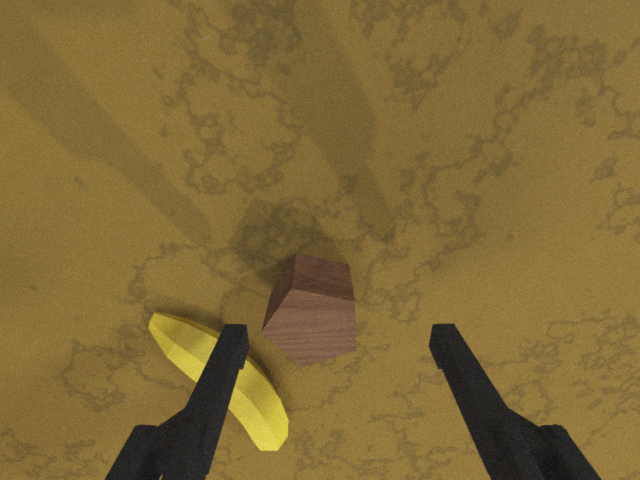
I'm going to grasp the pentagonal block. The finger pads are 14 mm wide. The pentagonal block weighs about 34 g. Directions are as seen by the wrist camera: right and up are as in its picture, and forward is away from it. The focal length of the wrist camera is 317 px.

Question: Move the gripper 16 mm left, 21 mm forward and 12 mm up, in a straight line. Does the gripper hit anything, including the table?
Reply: No.

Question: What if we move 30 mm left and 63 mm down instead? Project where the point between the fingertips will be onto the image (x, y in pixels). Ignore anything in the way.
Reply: [275, 468]

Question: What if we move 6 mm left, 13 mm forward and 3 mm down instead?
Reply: [325, 333]

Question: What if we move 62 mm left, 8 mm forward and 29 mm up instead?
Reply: [215, 273]

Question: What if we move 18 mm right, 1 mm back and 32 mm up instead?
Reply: [377, 269]
